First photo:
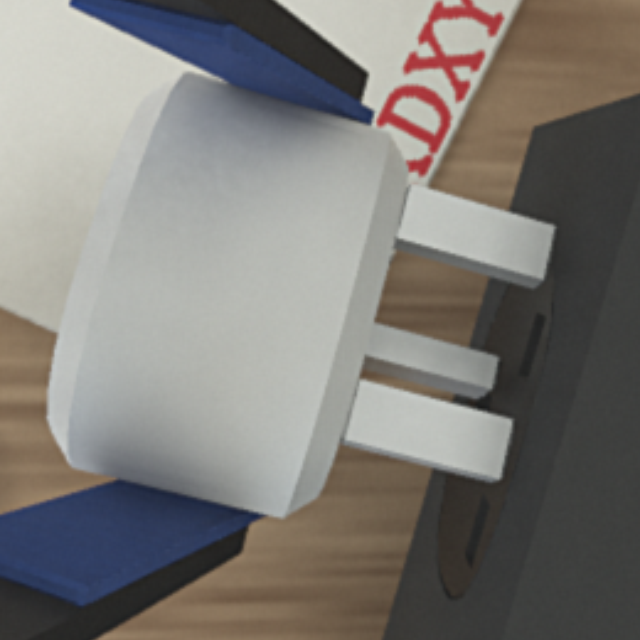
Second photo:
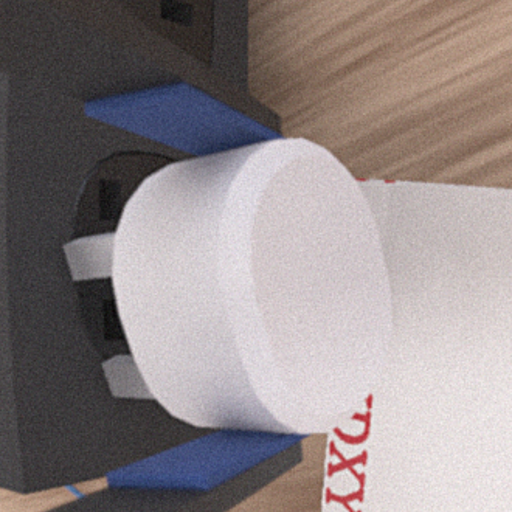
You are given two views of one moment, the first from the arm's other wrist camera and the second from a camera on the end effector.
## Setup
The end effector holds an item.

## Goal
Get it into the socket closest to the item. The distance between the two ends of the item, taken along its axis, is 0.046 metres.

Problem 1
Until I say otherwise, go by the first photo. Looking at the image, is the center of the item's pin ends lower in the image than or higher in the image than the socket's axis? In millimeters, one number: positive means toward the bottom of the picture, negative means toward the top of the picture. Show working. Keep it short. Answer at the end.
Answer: Tip at (506, 368), socket at (490, 422)
Gap along the axis ≈ 1.4 mm
Pushed straight in, it lands at (517, 371)
Its miss has a component of 56.0 px toward the top of the picture
Scale that way ≈ 8.43 px/mm
Offset = 56.0 / 8.43 = 6.6 mm
=> -6.6
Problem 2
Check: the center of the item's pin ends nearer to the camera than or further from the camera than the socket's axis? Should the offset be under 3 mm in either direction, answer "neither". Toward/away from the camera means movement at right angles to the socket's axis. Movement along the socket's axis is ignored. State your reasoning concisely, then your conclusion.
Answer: The first photo: tip at (506, 368), socket at (490, 422)
The second photo: tip at (131, 299), socket at (150, 260)
Let g be the gap along the axis, d the offset away from the first photo's camera, and s the offset downward in the first photo
s ≈ -6.6 mm
In the first photo it looks -0.2 mm out along the axis: 0.98 g + 0.21 d + 0.01 s = -0.2
In the second photo it looks -4.4 mm out along the axis: 0.64 g + 0.77 d - 0.02 s = -4.4
Solving: g = 1.4 mm, d = -7.0 mm
=> Nearer
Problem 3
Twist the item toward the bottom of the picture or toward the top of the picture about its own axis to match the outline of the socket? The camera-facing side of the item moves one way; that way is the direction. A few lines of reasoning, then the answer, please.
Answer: Across its tip, its midline runs from (479, 488) to (531, 256)
Matched to the socket, that would run from (472, 485) to (540, 251)
So it's rolled about 19° toward the top of the picture
=> Down
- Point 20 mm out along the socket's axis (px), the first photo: (331, 380)
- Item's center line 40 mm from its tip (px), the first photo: (162, 274)
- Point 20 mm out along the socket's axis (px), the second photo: (223, 251)
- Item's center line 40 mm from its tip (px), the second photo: (299, 286)
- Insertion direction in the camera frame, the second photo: [-0.85, 0.04, 0.52]
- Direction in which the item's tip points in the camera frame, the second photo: [-0.86, 0.05, 0.50]
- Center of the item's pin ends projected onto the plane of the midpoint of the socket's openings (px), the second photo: (127, 300)
